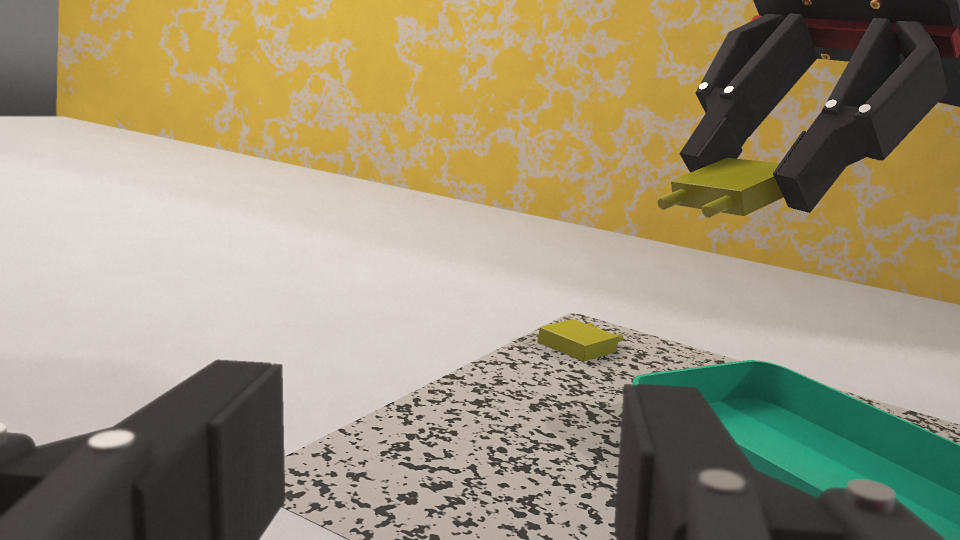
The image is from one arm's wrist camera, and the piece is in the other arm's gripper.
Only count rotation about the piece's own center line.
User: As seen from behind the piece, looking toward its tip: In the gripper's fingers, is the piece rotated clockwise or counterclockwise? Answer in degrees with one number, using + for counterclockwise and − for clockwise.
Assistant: -6

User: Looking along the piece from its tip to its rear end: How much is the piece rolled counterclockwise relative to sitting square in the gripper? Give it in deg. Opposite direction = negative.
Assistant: +6
